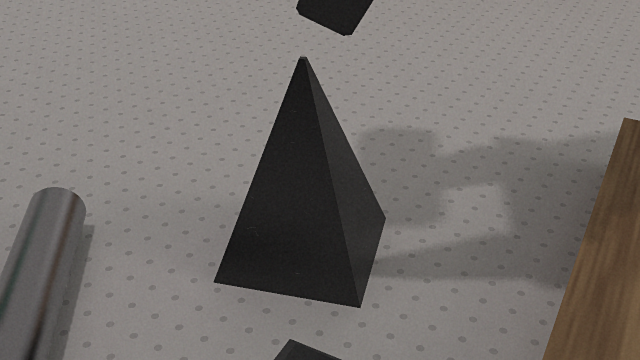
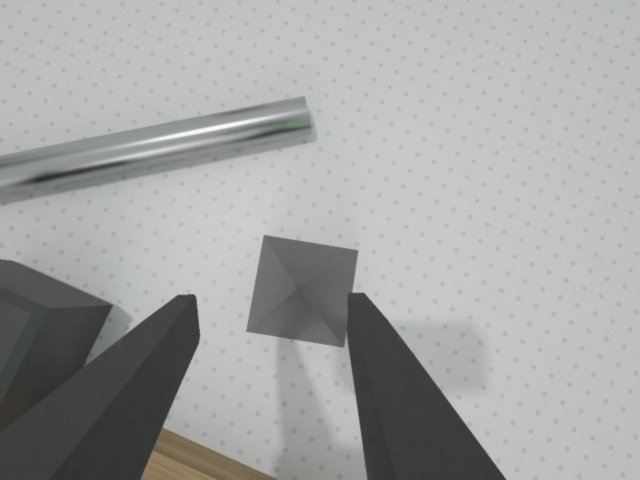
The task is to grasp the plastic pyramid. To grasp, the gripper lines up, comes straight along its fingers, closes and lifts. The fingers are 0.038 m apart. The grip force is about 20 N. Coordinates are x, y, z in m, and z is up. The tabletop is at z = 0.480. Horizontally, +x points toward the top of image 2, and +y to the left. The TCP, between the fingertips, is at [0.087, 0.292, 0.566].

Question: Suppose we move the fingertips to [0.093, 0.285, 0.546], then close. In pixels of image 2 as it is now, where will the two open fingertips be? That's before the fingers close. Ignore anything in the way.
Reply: [241, 295] and [365, 294]

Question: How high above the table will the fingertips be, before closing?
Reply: 0.066 m

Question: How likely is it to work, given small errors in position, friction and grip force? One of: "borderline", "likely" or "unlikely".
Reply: borderline

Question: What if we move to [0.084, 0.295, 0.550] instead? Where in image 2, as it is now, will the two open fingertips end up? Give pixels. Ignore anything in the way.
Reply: [201, 325] and [331, 323]

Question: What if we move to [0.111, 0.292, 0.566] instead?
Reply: [202, 223] and [346, 222]

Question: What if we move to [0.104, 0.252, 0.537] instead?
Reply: [344, 262] and [457, 261]

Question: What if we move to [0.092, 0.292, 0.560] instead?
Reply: [204, 298] and [343, 297]
